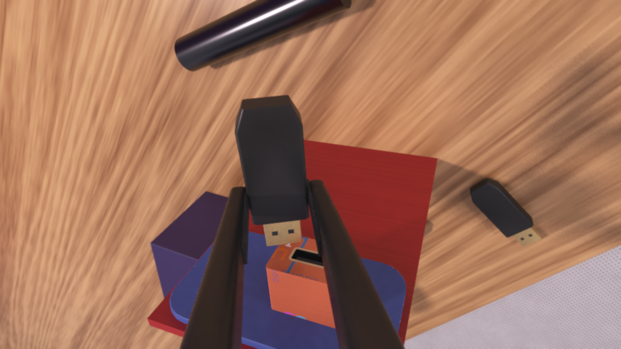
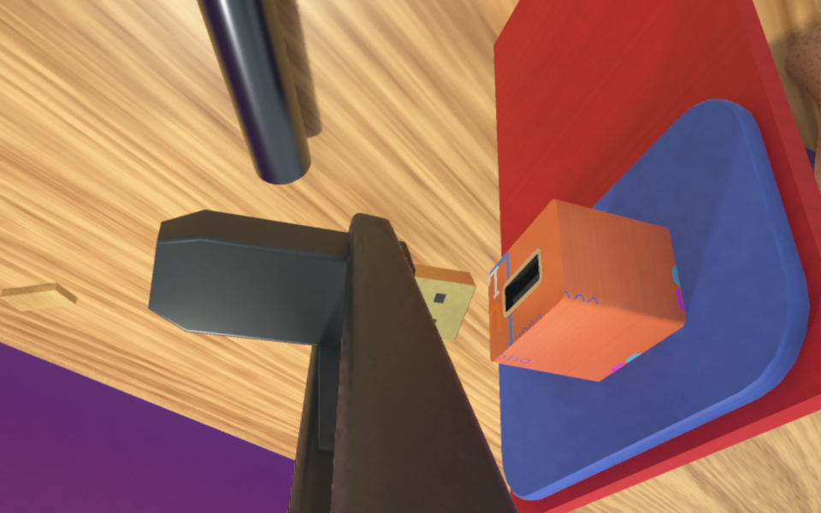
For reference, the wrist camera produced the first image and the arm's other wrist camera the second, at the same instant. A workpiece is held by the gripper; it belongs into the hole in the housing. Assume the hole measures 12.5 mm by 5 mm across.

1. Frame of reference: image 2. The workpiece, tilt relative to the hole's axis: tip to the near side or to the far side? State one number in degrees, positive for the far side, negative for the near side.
3

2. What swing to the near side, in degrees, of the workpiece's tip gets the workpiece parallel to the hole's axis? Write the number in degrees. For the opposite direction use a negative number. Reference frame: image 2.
3

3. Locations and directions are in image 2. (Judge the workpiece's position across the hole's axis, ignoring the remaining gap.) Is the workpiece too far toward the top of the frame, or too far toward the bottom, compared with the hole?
Too far toward the bottom

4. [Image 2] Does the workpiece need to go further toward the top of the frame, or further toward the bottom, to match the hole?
Further toward the top

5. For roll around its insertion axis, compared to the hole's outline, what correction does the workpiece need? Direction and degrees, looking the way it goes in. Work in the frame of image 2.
Clockwise 27°

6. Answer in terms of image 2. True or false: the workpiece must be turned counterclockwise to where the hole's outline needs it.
False

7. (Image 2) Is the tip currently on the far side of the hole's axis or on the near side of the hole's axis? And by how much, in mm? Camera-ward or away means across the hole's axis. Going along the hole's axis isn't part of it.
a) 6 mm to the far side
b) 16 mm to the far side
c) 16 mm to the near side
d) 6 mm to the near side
a

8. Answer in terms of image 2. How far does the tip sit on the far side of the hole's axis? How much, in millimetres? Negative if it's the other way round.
6

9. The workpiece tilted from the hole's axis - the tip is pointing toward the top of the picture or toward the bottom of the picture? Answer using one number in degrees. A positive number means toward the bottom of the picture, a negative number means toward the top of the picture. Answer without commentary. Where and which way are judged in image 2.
-3

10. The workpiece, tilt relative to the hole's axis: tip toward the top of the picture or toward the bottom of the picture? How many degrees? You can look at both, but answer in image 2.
3 degrees up
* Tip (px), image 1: (284, 239)
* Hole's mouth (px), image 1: (310, 257)
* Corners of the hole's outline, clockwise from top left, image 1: (296, 248), (329, 256), (325, 266), (290, 258)
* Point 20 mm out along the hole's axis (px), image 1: (308, 211)
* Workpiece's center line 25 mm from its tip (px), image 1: (276, 181)
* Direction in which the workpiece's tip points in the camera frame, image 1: [0.05, 0.81, 0.58]
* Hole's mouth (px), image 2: (521, 283)
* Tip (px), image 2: (462, 307)
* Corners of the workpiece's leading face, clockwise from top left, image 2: (470, 271), (477, 286), (455, 342), (449, 326)
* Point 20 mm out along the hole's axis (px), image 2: (409, 259)
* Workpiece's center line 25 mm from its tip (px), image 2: (321, 288)
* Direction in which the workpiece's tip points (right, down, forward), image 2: [0.94, 0.15, 0.30]
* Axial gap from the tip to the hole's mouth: 7 mm
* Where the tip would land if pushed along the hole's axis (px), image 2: (499, 314)
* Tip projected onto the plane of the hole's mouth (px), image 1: (285, 255)

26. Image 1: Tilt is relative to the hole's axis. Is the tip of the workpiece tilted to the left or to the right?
The tip is tilted to the right.

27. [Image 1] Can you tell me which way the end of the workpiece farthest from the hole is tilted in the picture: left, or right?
Left
